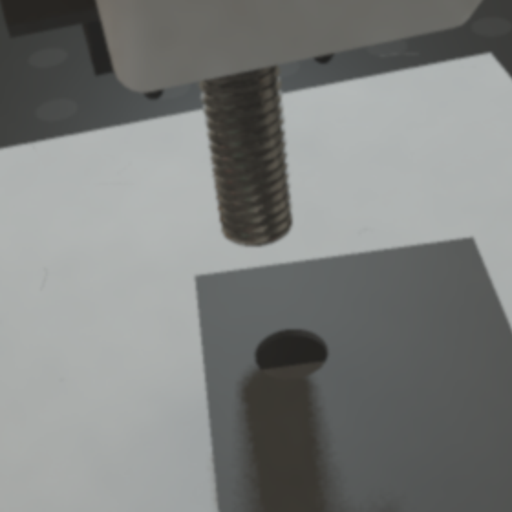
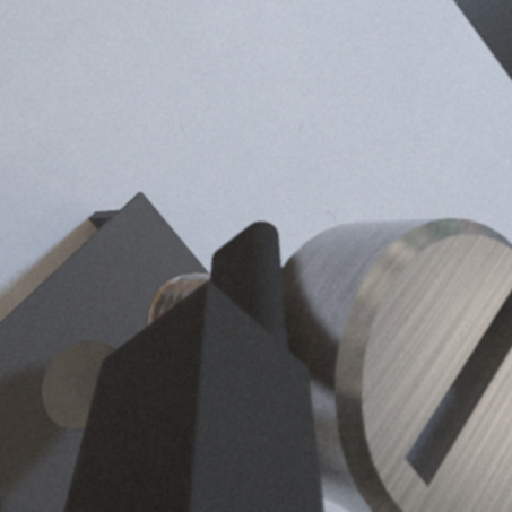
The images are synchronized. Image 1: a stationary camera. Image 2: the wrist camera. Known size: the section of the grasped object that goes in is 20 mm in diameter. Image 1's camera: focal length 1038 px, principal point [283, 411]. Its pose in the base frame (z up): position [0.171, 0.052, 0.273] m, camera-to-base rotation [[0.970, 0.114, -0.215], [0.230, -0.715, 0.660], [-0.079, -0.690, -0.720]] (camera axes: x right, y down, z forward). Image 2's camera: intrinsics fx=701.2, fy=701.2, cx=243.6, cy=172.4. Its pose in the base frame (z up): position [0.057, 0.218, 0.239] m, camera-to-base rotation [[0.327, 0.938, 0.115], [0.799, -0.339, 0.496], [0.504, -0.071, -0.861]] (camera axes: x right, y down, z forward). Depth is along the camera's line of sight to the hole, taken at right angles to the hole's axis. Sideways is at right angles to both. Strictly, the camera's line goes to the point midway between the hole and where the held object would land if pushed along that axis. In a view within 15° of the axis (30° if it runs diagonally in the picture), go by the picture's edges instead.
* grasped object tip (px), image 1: [257, 226]
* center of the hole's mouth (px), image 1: [291, 353]
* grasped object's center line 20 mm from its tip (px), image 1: [249, 161]
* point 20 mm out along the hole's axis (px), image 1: [285, 297]
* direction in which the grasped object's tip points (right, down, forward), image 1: [0.08, 0.71, 0.70]
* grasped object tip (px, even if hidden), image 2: [188, 320]
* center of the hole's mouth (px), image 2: [86, 385]
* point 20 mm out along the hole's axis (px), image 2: [116, 404]
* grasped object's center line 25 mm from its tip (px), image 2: [252, 334]
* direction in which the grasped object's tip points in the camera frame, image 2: [-0.52, 0.08, 0.85]
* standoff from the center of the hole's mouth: 29 mm
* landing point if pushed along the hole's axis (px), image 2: [136, 307]
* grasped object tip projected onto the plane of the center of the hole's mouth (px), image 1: [266, 308]
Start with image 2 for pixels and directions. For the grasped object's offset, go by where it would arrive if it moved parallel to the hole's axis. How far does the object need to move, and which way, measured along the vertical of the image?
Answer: 21 mm toward the bottom
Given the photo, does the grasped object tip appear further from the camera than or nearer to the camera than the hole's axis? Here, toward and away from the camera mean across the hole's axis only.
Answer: further
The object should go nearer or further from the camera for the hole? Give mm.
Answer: Nearer, 4 mm.
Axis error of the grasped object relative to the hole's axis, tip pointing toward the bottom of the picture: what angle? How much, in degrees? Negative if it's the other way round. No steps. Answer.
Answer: 1
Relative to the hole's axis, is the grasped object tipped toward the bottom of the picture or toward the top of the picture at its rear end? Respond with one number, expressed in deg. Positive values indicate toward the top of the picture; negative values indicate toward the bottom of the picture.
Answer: 1
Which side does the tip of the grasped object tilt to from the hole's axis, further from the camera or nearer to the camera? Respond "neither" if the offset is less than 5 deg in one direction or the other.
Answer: neither
